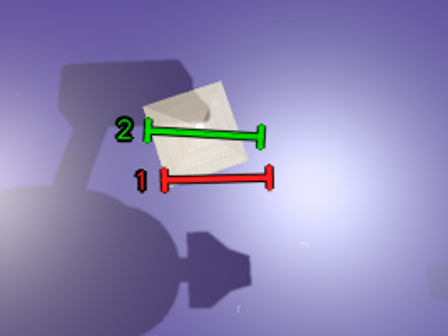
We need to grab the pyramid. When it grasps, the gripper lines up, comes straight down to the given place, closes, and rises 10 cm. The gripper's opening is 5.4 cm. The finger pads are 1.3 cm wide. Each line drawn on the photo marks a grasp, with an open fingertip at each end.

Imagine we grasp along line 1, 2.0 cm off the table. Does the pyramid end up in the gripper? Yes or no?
No
